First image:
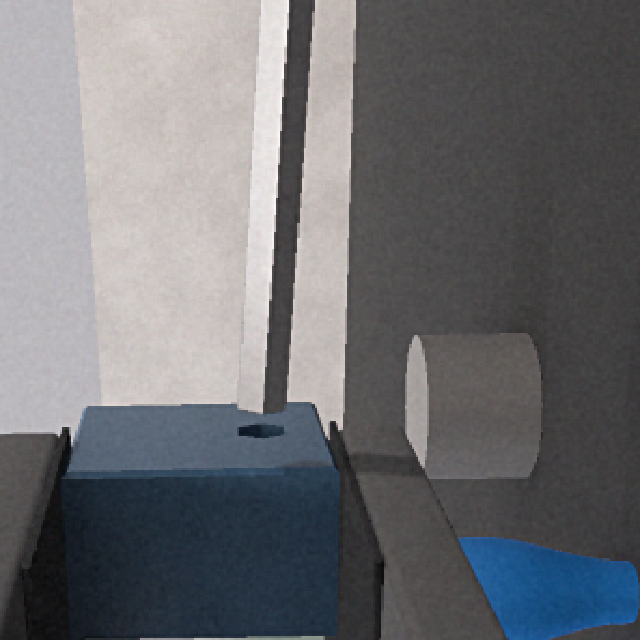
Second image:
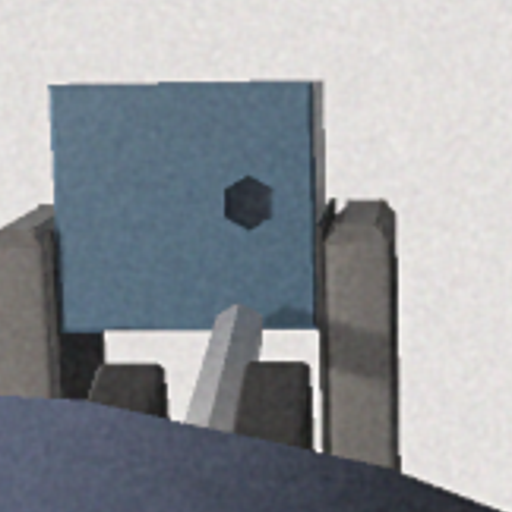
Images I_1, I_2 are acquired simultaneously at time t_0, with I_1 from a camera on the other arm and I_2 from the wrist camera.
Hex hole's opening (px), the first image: [261, 431]
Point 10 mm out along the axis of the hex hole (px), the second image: [237, 210]
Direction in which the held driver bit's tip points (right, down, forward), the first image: [-0.04, 0.93, 0.37]
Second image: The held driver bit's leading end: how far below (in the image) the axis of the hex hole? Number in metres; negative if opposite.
0.0108
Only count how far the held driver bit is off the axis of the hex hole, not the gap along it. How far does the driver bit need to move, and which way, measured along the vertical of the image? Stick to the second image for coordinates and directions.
10.8 mm toward the top
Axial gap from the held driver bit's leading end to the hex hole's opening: 0.0052 m
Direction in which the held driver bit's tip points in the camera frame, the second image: [-0.03, -0.25, 0.97]
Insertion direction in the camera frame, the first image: [0.02, 0.95, 0.32]
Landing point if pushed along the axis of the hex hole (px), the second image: [245, 320]
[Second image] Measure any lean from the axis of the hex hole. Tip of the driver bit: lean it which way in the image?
Right
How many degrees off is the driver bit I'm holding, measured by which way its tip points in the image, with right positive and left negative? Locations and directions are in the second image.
-4°
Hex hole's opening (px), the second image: [248, 203]
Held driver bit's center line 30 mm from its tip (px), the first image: [284, 36]
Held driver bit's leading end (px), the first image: [261, 408]
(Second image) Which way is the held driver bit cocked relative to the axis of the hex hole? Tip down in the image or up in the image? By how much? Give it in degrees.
Up, 3 degrees
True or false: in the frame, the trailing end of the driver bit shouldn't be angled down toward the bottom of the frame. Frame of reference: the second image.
True
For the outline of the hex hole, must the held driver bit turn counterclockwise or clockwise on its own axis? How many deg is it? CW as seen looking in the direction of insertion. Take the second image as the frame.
0 degrees
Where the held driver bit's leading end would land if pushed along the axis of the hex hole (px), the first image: [261, 465]
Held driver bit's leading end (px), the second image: [240, 327]
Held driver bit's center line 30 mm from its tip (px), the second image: [223, 398]
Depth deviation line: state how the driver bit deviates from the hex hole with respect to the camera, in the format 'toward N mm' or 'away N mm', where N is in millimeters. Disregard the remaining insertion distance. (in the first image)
toward 10.8 mm
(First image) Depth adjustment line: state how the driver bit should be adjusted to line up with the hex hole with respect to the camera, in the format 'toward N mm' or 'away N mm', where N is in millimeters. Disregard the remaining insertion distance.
away 10.8 mm
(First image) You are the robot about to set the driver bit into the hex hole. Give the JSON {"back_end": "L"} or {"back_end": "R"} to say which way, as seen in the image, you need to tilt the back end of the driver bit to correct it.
{"back_end": "L"}
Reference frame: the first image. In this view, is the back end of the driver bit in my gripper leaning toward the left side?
No
